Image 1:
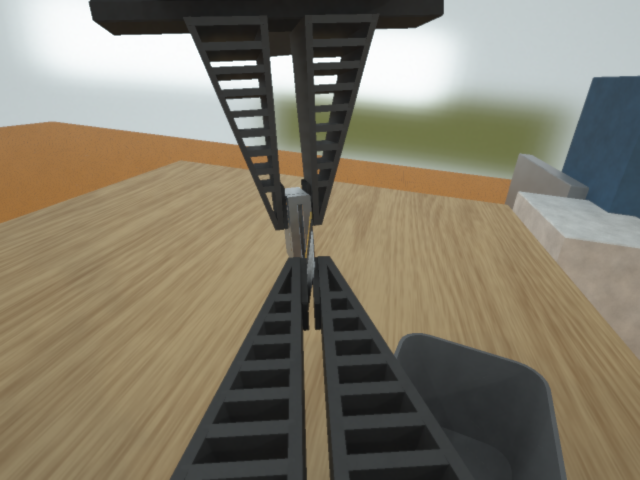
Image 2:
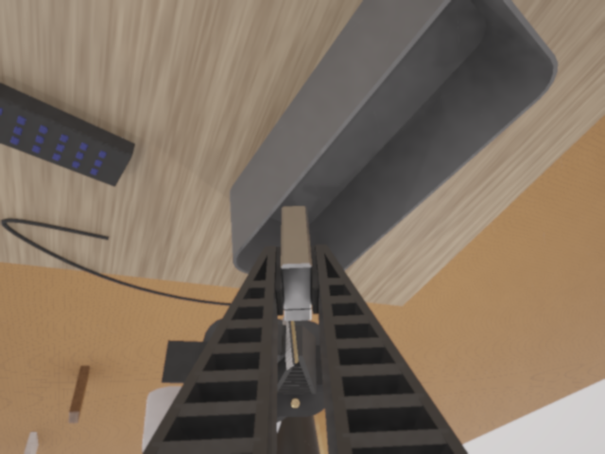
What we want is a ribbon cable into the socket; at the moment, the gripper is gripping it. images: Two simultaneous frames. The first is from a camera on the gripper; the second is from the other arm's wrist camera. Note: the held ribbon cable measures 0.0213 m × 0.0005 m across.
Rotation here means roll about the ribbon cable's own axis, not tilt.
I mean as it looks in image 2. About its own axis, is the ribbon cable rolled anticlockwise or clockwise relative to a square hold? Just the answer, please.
Anticlockwise
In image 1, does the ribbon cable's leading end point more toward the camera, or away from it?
Away
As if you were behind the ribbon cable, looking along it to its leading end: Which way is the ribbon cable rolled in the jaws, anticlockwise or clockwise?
Clockwise
